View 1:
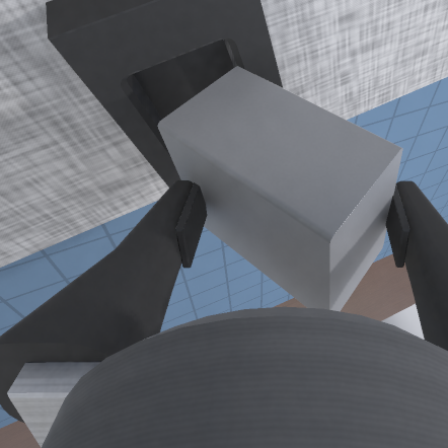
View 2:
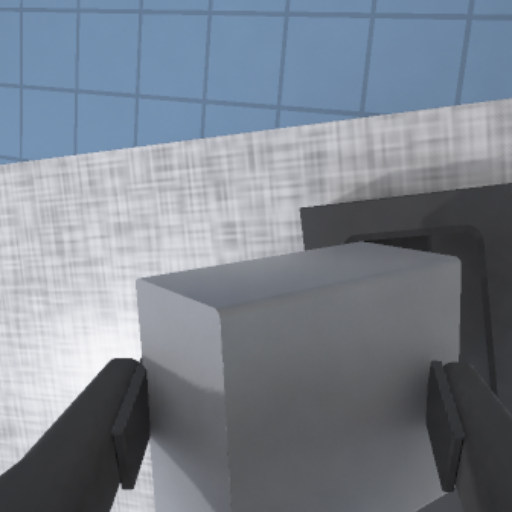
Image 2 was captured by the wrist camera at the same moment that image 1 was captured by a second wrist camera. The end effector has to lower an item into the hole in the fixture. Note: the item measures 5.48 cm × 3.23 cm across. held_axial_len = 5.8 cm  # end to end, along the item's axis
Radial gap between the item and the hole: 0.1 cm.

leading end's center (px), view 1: (218, 151)
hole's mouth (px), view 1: (206, 116)
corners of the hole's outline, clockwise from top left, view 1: (124, 81), (228, 40), (265, 141), (190, 175)
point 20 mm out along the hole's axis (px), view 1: (222, 156)
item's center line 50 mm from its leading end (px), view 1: (338, 229)
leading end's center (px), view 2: (404, 360)
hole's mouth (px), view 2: (419, 342)
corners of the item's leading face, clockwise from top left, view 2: (357, 240), (461, 257), (455, 491), (359, 440)
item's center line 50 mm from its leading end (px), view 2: (223, 424)
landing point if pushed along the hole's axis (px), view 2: (421, 342)
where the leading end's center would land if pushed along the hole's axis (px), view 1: (205, 117)
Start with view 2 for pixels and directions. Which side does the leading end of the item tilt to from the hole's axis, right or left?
right
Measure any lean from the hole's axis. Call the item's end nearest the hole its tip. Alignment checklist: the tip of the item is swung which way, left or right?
right
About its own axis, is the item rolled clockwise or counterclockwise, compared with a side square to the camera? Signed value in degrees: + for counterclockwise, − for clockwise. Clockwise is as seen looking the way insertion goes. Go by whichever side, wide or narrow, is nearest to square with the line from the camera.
-29
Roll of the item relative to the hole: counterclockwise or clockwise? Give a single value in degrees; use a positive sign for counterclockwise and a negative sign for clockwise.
-8
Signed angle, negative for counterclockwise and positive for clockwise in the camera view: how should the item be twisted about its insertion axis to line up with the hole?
-8°
